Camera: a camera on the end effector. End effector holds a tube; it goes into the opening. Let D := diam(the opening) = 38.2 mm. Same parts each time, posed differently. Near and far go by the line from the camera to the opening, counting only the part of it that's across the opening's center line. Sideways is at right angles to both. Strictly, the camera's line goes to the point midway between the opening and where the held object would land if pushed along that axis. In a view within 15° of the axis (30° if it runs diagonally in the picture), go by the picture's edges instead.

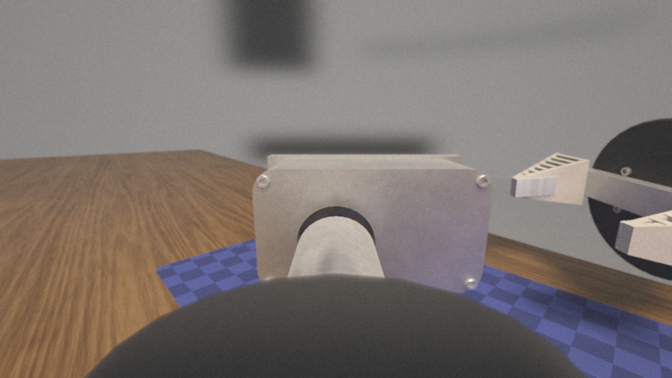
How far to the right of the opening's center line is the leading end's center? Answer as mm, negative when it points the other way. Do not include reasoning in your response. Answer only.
0.0

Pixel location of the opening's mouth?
(335, 244)

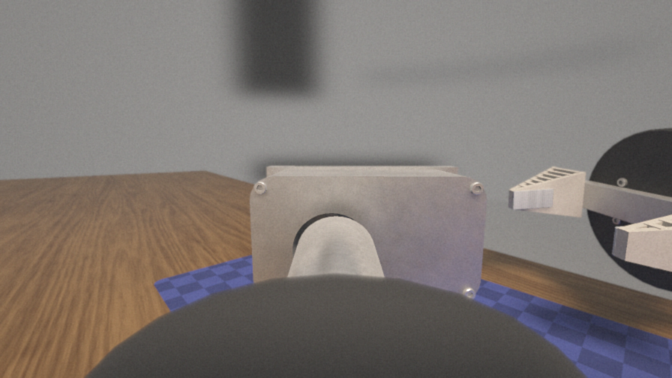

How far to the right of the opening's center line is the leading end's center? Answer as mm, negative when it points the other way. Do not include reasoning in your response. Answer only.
+2.0

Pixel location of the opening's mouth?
(331, 251)

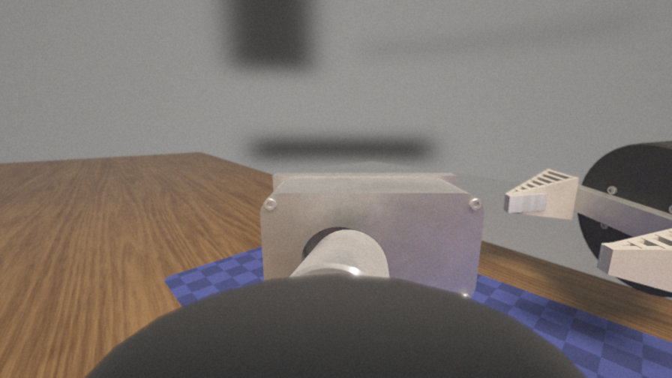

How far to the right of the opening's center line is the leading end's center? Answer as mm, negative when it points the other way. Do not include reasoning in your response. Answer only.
+4.8

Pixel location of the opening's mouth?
(338, 261)

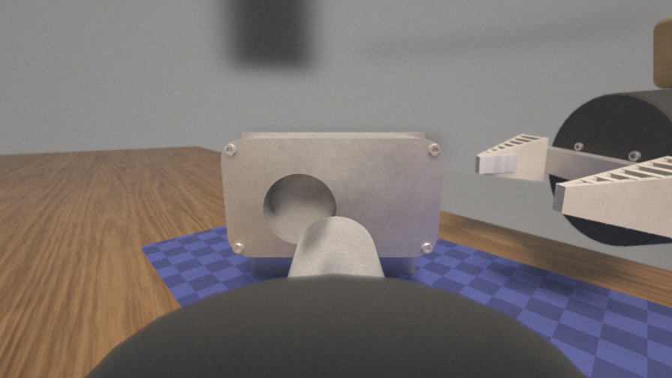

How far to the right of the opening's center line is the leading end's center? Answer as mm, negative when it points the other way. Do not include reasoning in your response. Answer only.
+20.8

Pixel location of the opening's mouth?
(299, 210)

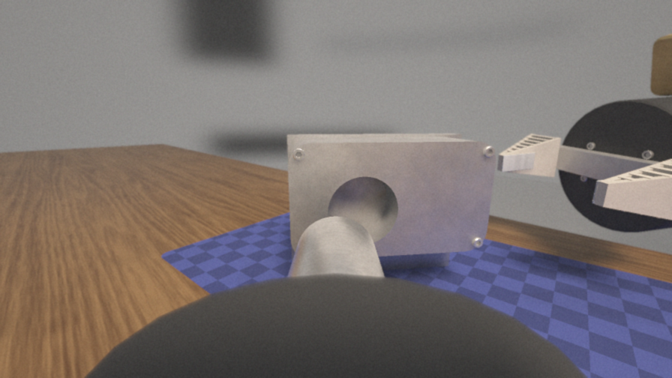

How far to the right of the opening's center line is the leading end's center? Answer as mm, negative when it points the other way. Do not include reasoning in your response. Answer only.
-20.6

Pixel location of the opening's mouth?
(363, 211)

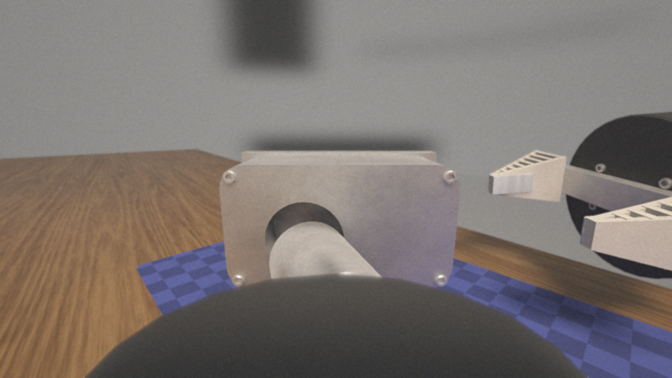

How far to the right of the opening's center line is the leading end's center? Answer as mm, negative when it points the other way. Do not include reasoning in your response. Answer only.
+4.3

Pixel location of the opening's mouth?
(304, 240)

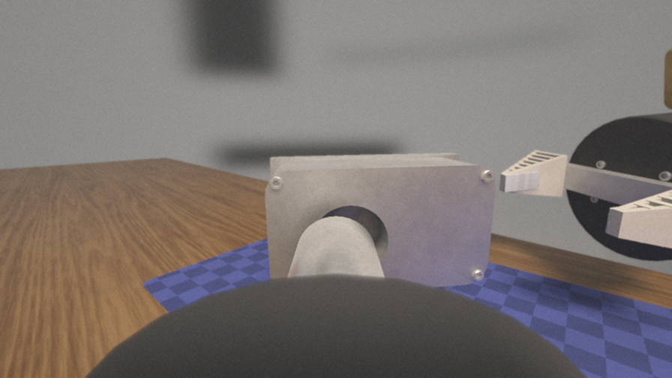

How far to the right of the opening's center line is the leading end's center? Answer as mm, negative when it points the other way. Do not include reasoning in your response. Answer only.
-7.6

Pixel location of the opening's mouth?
(349, 243)

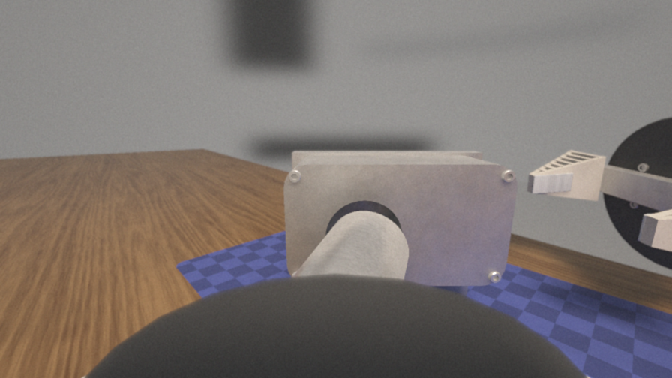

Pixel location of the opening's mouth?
(363, 237)
